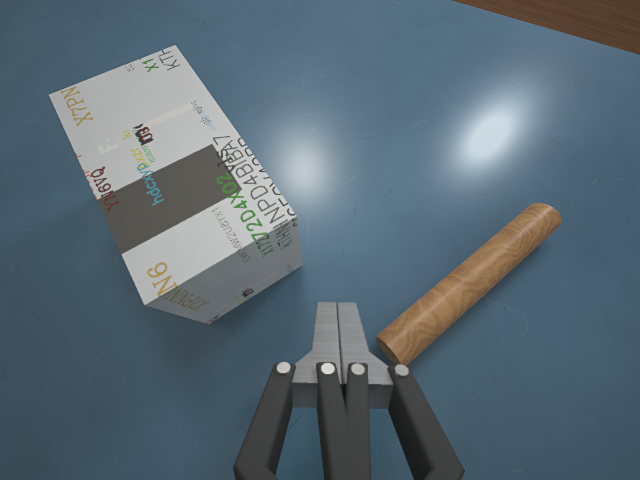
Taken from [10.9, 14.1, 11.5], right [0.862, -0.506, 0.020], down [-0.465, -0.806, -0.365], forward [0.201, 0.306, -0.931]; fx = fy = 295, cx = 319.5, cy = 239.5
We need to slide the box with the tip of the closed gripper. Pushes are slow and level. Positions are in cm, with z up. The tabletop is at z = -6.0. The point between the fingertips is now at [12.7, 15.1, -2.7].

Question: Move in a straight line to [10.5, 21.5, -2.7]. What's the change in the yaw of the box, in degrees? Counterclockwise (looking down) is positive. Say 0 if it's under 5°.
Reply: 0
